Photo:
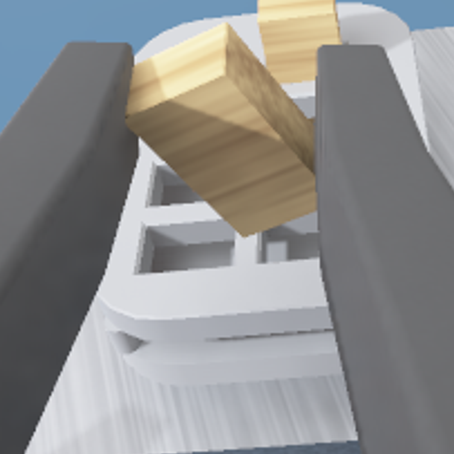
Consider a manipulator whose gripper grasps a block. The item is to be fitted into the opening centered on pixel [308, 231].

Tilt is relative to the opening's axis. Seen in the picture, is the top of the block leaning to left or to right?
left
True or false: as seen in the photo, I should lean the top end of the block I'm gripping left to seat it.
False
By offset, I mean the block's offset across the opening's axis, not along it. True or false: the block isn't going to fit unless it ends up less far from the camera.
False
